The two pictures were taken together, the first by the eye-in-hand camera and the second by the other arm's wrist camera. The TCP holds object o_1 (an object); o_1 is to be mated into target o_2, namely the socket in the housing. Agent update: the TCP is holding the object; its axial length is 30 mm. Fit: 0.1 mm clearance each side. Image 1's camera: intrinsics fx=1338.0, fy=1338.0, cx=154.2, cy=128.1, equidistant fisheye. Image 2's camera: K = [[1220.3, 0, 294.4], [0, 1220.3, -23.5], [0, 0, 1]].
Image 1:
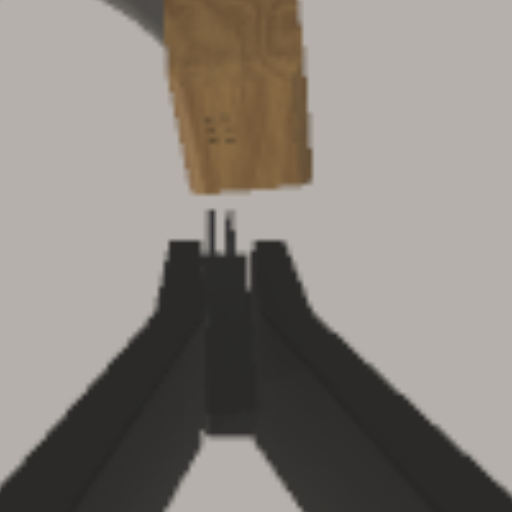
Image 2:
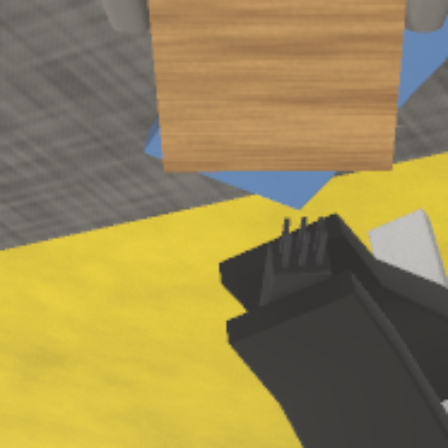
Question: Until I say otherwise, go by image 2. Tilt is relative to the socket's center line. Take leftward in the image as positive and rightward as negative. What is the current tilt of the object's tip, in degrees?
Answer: -6°
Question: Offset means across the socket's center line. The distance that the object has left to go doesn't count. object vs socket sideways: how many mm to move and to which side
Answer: 1 mm, left
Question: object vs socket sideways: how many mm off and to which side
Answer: 1 mm, right
